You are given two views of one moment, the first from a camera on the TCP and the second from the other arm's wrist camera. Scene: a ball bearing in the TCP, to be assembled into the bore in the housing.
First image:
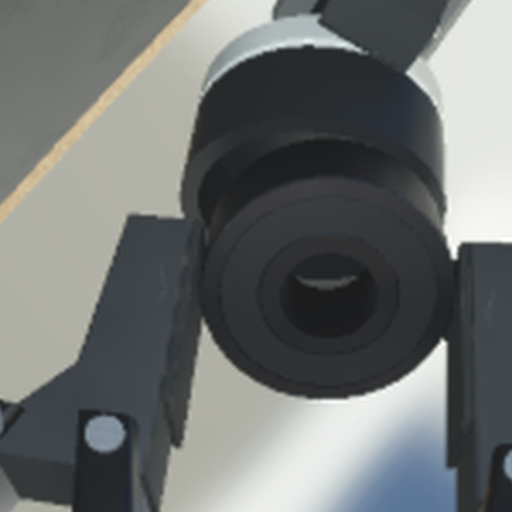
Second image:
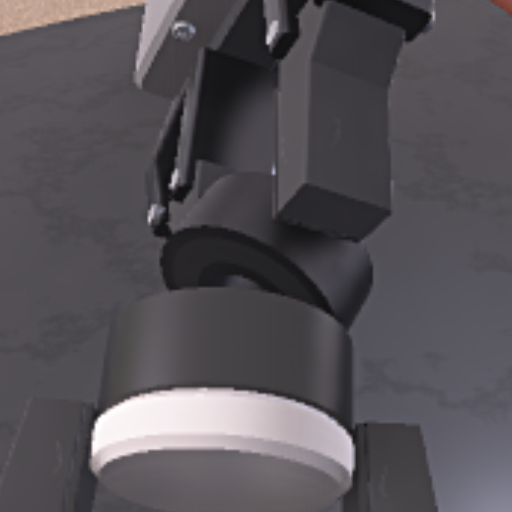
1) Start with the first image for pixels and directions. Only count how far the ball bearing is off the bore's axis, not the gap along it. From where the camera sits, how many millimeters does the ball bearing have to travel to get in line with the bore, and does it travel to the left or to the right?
2.6 mm, to the left

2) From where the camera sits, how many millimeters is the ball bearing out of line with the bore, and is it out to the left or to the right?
2.6 mm, to the right

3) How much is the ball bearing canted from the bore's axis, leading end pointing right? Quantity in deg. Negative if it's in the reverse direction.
-3.1

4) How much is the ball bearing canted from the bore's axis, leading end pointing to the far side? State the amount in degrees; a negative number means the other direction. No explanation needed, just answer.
26.5

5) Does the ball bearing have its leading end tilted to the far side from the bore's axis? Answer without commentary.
Yes

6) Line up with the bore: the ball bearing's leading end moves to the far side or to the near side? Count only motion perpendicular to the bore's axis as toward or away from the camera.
Far side

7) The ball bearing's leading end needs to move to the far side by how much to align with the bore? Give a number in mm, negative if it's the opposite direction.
1.4
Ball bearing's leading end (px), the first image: (326, 249)
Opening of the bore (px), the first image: (312, 212)
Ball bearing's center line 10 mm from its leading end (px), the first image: (328, 280)
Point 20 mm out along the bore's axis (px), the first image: (301, 320)
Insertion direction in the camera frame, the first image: [0.08, -0.66, 0.74]
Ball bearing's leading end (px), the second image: (246, 303)
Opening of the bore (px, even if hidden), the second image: (230, 349)
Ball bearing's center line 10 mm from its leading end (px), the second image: (273, 264)
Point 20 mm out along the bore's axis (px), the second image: (237, 249)
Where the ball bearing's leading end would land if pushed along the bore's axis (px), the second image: (244, 345)
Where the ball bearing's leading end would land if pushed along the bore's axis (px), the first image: (329, 208)
